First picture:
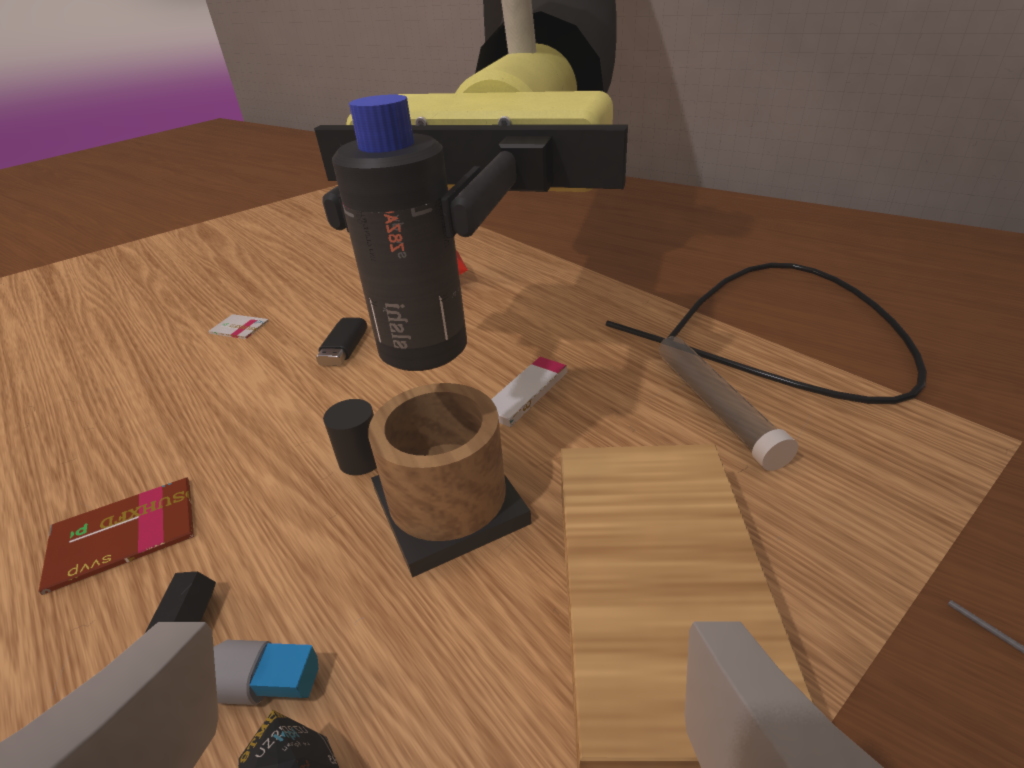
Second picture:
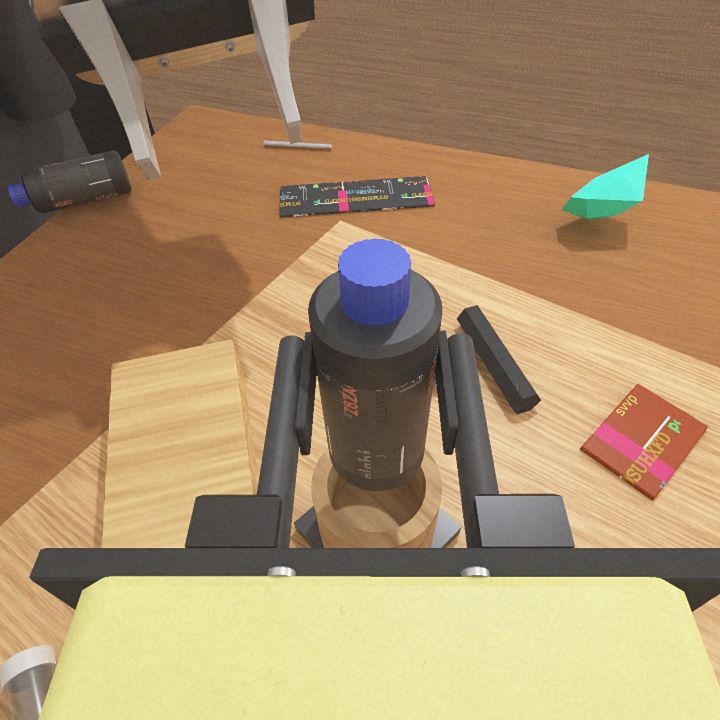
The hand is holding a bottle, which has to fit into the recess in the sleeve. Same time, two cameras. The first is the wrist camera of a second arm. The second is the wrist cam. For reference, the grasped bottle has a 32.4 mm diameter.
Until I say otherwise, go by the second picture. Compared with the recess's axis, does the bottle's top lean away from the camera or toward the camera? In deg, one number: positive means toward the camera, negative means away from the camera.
0
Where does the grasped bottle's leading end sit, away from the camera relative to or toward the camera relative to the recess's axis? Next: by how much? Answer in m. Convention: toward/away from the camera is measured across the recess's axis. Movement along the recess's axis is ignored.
toward, 0.0032 m
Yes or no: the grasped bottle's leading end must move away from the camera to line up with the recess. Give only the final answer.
yes
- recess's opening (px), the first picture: (433, 421)
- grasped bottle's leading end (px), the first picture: (423, 348)
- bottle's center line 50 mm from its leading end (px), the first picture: (399, 215)
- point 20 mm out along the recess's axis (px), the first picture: (425, 380)
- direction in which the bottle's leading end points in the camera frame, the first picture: [0.06, 0.81, 0.59]
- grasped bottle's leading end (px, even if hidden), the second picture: (376, 449)
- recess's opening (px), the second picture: (376, 483)
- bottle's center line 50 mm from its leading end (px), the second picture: (375, 356)
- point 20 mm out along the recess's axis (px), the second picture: (376, 458)
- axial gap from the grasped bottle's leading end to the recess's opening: 0.0321 m
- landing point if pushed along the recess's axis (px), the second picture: (377, 491)
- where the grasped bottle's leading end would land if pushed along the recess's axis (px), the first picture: (436, 416)
